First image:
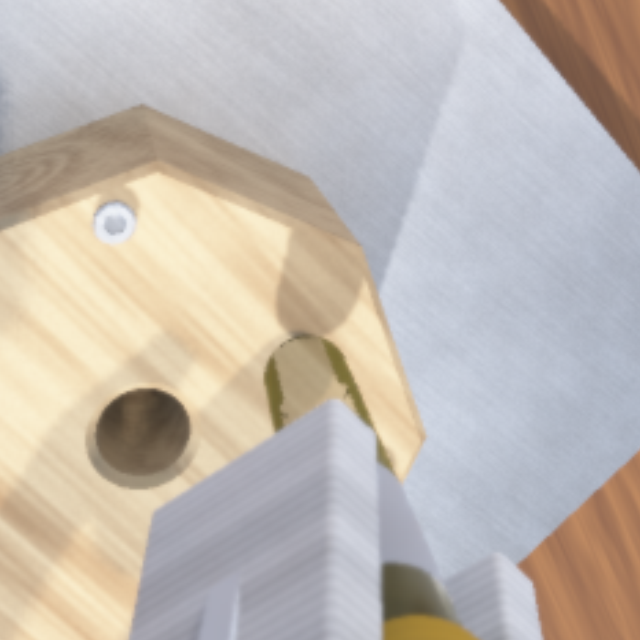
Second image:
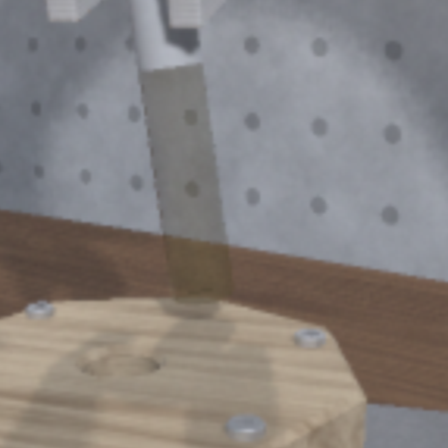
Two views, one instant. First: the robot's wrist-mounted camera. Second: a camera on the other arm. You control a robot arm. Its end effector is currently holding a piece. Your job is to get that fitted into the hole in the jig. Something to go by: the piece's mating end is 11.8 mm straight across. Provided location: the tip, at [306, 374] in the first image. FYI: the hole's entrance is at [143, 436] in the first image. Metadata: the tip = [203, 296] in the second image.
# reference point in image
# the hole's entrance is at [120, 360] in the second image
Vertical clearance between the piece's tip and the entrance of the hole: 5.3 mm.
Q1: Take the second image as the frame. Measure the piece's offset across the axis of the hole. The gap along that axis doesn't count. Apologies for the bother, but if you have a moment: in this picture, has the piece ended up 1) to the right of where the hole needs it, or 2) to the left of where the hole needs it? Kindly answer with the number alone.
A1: 1
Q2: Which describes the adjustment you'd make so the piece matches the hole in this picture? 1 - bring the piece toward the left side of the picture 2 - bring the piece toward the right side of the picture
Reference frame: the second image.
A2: 1
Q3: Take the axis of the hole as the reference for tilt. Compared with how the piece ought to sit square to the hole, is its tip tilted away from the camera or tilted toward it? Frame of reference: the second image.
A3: Toward it
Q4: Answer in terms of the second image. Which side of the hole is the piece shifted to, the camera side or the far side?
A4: The far side, 18.4 mm.
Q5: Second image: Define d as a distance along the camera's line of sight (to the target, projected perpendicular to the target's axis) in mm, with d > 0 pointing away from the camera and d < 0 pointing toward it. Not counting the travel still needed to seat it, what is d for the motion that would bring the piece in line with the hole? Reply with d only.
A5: -18.4
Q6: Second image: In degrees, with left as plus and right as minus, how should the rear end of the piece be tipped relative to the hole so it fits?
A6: -7°
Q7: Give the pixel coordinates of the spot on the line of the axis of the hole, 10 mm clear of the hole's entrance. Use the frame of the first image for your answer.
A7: [148, 471]
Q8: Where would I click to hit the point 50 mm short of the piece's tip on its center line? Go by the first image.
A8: [359, 544]
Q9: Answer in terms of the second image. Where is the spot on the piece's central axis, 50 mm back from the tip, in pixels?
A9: [165, 32]
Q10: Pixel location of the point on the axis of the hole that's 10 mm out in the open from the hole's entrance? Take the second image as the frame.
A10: [118, 305]
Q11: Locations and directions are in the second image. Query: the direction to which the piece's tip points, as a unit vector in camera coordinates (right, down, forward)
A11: [0.14, 0.95, 0.26]
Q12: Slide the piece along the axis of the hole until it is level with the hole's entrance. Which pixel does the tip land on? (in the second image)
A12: [204, 323]
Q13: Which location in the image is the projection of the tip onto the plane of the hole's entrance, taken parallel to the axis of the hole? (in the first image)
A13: [299, 359]
